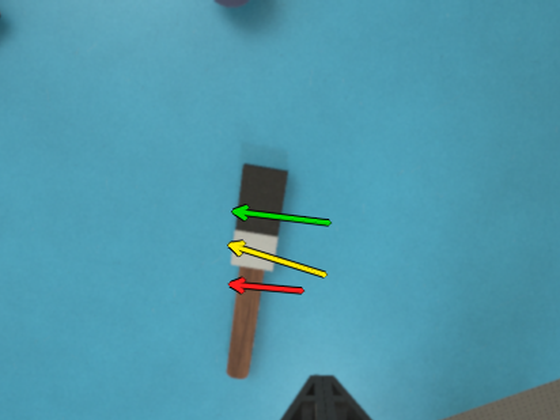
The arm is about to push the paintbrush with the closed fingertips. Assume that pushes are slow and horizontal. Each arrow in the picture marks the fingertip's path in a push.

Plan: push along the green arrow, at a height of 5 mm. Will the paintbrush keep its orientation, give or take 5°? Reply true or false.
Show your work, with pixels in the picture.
The push goes from (328, 222) to (234, 211).
In the picture, it goes mostly left.
The center of mass is at (252, 269).
The push's line passes above the center of mass.
Pushing left, above the center of mass, turns it counterclockwise.
Answer: false
